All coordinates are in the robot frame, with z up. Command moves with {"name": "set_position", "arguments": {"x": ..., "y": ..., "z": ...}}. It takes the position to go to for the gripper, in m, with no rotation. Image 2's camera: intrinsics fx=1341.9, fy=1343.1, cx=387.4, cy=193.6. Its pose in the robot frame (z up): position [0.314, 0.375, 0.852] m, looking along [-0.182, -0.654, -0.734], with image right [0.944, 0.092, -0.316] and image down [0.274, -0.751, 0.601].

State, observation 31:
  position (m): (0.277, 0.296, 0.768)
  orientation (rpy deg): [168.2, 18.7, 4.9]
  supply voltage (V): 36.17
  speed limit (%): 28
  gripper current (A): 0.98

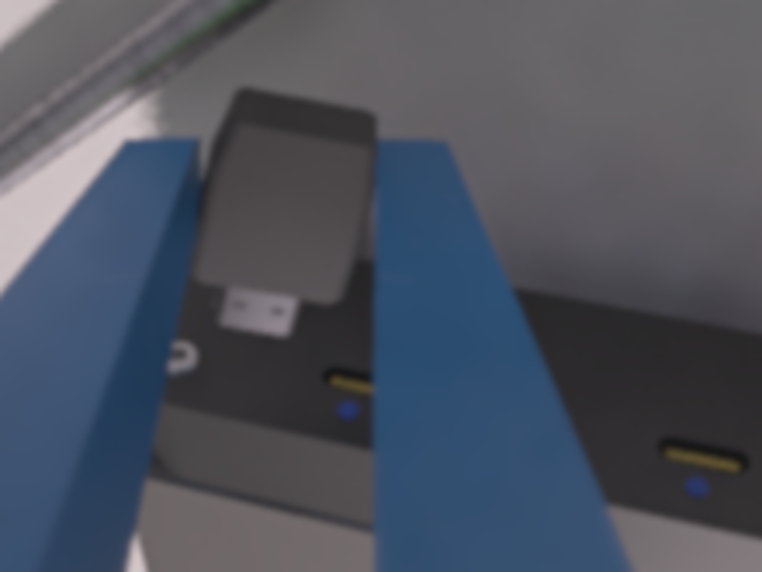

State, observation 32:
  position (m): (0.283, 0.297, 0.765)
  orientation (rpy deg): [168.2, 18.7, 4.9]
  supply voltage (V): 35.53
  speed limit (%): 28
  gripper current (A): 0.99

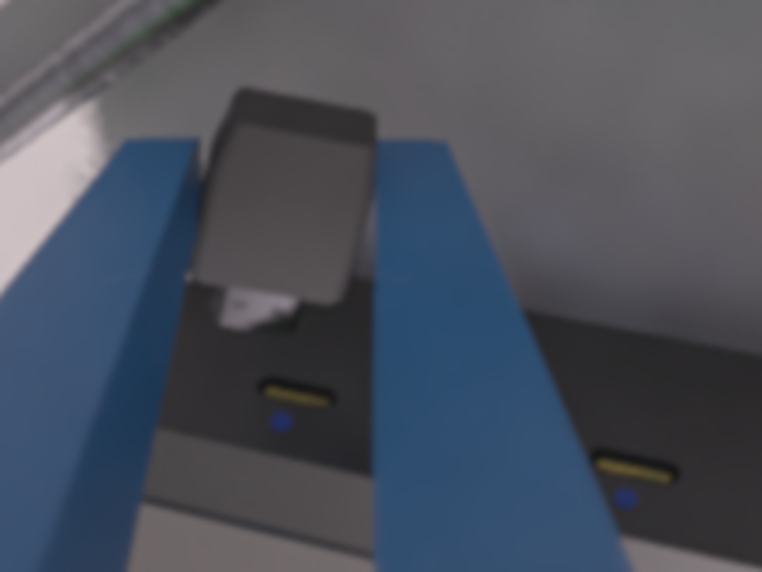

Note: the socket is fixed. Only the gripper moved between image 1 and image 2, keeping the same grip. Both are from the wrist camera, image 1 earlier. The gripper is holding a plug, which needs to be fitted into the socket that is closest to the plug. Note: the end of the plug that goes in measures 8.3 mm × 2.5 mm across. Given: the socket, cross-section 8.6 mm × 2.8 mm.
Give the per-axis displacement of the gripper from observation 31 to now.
(0.006, 0.001, -0.003)

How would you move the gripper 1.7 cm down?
{"name": "set_position", "arguments": {"x": 0.283, "y": 0.297, "z": 0.748}}

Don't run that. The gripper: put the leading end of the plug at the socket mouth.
{"name": "set_position", "arguments": {"x": 0.288, "y": 0.288, "z": 0.764}}
